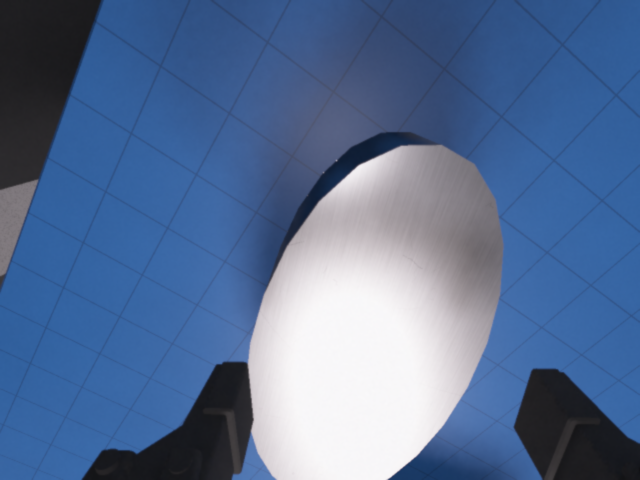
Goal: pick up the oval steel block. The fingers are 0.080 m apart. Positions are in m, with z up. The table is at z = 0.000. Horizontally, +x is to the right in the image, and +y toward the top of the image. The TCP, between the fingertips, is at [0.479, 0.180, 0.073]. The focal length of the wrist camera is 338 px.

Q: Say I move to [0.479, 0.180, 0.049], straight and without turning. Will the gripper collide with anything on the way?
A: No
